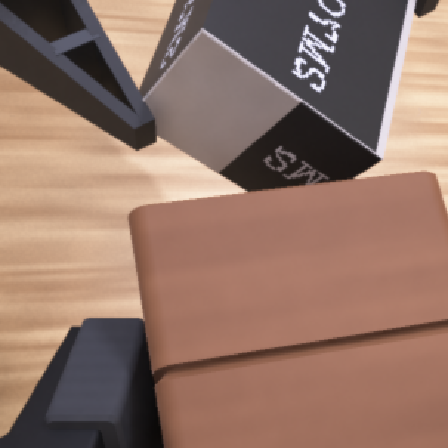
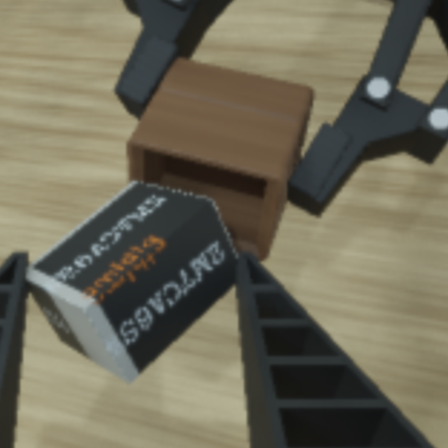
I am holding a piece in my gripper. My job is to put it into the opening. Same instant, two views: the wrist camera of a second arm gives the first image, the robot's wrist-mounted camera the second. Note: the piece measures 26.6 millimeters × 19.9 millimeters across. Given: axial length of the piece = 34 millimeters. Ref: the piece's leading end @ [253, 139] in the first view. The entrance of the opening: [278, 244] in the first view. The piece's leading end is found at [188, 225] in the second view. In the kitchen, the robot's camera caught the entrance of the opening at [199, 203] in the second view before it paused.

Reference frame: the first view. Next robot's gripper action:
Tilt the piece's rear end 23 degrees left and 11 degrees toward the camera, pivoting on its leading end. Turn it 30 degrees clockwise, as seen from its rear end. Shift the piece 5.8 mm away from the camera. Then push it straight in.

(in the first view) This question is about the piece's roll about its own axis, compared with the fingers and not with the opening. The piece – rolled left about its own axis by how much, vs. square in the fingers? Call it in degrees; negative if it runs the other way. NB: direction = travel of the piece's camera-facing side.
-35
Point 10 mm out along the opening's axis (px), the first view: [263, 177]
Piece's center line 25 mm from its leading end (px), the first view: [294, 4]
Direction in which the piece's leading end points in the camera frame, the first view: [-0.20, 0.88, -0.43]
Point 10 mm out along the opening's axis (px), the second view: [185, 234]
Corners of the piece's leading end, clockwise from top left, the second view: [134, 180], [212, 198], [246, 274], [168, 248]
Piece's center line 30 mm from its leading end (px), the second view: [87, 313]
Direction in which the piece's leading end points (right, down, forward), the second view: [0.71, -0.61, 0.35]
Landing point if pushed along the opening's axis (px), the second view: [205, 188]
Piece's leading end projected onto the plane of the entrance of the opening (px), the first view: [272, 224]

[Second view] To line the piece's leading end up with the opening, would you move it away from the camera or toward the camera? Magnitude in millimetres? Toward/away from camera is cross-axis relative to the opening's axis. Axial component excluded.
Away, 5.8 mm

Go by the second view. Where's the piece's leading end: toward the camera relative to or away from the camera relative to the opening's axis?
Toward

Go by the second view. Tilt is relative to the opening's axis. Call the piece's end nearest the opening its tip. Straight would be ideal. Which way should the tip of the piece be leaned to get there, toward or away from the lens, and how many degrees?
Away from the lens, 12°

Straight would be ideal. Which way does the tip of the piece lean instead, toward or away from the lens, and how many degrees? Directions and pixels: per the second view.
Toward the lens, 12°
